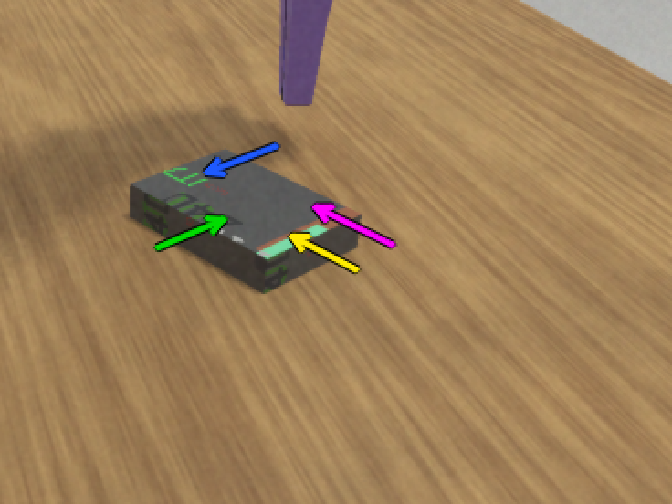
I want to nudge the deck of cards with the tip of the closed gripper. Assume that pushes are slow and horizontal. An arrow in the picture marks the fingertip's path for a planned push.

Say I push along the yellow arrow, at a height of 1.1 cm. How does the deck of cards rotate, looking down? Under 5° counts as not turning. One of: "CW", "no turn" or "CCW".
no turn
